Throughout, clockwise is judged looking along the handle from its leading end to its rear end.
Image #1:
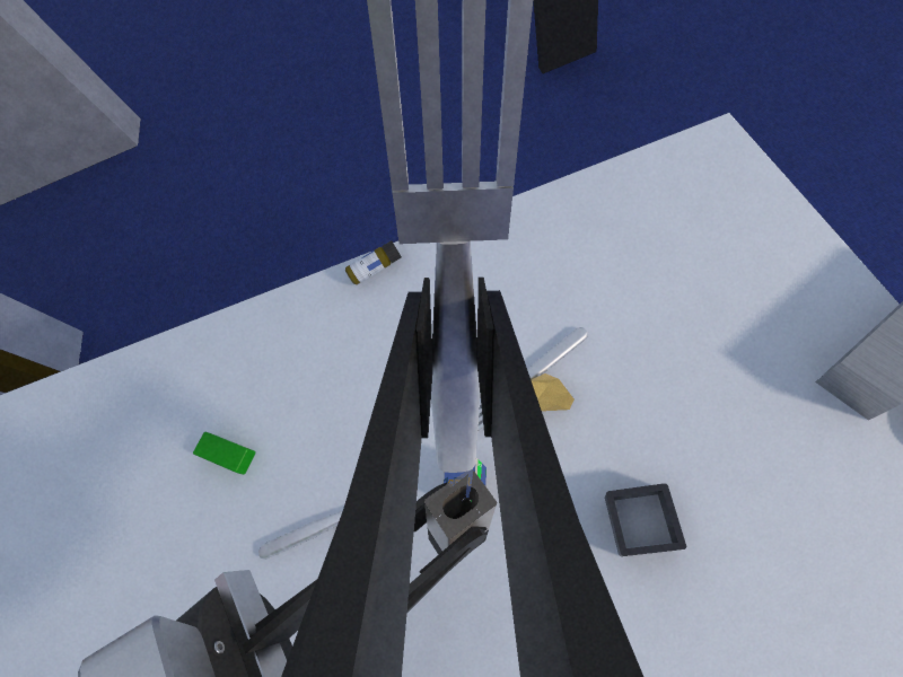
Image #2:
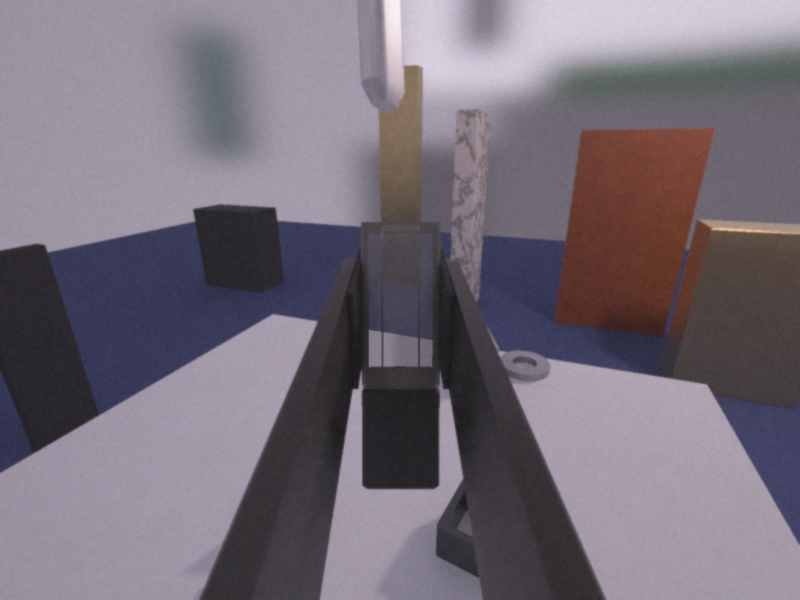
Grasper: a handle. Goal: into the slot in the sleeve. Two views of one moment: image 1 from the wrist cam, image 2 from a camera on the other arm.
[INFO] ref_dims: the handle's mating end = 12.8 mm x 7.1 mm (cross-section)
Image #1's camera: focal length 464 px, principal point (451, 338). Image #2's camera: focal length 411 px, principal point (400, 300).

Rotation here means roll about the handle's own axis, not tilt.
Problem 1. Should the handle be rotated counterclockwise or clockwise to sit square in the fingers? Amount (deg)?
Counterclockwise, 2°
